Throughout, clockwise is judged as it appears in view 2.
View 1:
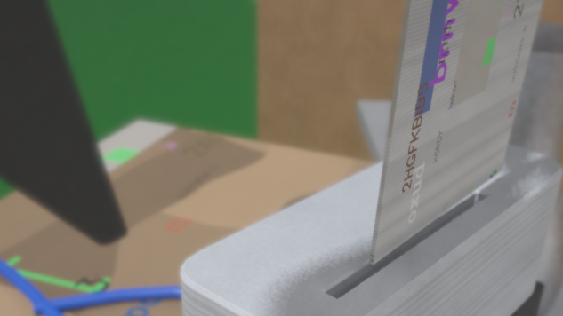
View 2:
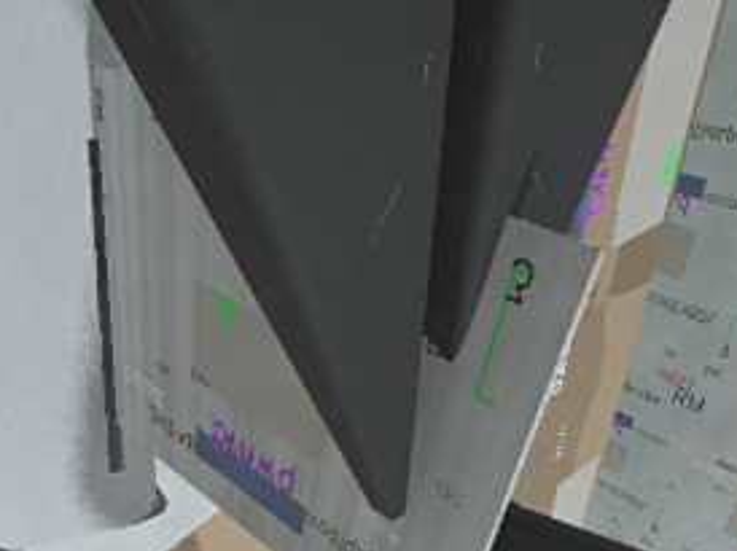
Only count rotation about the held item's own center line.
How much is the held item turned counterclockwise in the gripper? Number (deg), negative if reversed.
-14

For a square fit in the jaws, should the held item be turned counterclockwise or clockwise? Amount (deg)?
counterclockwise, 14°
